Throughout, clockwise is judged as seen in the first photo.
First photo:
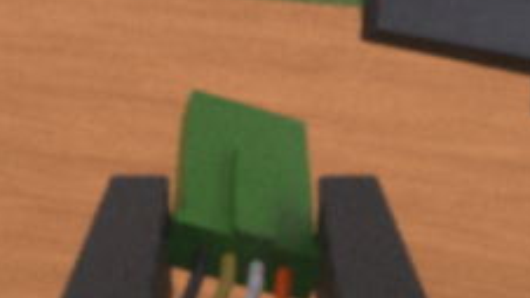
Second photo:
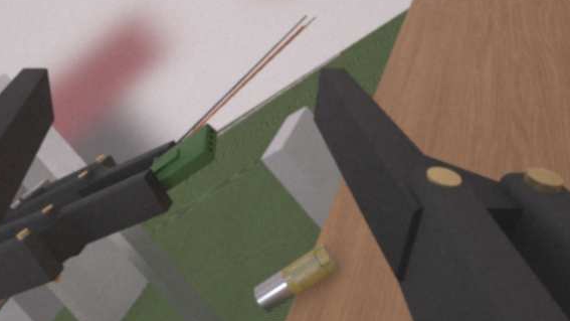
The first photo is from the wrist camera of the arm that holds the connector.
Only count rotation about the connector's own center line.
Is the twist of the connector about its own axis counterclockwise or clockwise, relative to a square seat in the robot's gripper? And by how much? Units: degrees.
19° clockwise
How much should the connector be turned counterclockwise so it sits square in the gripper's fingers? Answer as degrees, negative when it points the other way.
19
